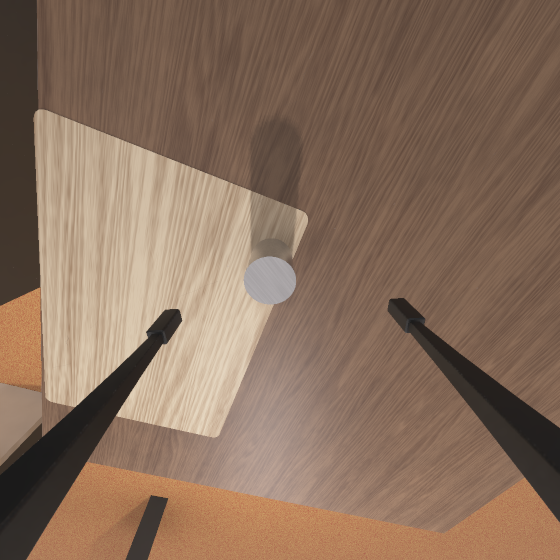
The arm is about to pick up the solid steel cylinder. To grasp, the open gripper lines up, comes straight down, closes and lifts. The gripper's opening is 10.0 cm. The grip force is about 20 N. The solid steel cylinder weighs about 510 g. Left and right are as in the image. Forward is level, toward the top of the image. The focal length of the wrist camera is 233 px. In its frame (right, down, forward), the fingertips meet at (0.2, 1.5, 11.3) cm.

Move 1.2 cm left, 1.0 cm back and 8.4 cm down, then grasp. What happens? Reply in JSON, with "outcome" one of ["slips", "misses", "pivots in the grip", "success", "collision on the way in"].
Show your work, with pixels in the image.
Open fingertips: (207, 270) and (327, 264)
Their height above the table: 3.2 cm
Way in: clear.
The fingers overlap it by 2.2 cm from their tips.
Width at the pads: 3.8 cm
Once gripped, the pads press on it head-on.
Weight: about 510 g
Center of mass: (270, 268), 0.3 cm horizontally from the middle of where it's gripped
The pads can hold that.
Answer: {"outcome": "success"}
